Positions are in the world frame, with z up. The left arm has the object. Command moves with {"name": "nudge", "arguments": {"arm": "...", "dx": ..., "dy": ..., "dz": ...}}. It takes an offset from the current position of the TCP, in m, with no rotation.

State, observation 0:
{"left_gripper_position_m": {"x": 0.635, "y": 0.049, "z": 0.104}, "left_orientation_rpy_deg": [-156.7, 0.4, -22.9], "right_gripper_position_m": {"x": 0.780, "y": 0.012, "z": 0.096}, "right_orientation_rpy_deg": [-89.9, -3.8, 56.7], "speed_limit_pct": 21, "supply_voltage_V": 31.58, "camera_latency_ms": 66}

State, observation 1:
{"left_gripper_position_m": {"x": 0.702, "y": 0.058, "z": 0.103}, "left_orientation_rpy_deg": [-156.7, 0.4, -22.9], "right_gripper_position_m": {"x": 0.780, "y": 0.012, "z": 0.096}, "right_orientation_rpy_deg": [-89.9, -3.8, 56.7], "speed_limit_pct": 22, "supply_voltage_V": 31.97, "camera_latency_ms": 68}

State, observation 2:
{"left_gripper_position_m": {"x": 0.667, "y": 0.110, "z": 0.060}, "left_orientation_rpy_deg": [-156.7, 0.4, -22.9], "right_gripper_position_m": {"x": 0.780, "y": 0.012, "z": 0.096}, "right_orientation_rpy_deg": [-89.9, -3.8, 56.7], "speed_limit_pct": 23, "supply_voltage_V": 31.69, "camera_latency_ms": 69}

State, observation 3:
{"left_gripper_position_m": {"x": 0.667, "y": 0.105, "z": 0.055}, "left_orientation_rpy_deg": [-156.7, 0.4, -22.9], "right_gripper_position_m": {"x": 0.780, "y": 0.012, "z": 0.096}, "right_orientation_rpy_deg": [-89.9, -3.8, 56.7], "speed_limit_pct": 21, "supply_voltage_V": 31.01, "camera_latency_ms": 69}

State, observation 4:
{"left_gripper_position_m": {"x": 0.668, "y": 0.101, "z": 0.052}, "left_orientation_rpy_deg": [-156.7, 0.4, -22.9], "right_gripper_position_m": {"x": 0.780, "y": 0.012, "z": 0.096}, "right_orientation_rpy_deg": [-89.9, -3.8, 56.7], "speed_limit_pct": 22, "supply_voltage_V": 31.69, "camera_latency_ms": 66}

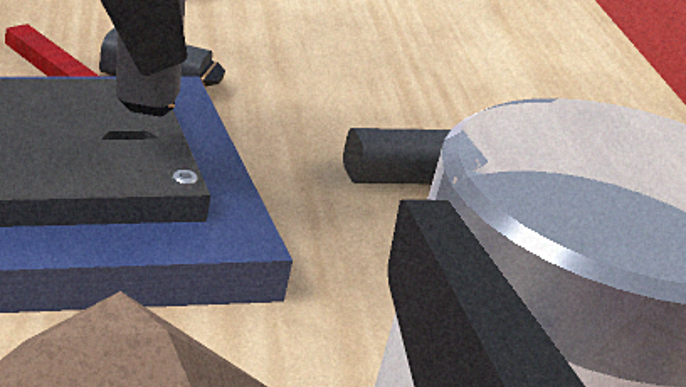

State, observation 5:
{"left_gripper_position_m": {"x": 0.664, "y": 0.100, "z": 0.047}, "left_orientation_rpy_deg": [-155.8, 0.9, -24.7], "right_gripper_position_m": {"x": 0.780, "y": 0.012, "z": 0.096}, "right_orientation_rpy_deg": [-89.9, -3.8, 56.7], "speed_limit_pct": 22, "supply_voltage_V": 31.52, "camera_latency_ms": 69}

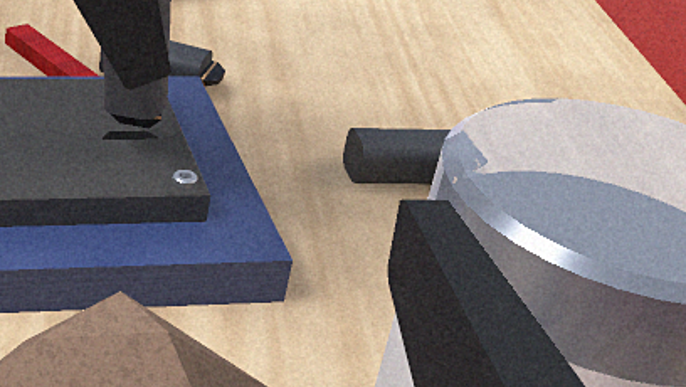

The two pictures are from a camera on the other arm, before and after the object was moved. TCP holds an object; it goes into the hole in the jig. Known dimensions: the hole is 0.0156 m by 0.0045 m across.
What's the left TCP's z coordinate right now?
0.047 m
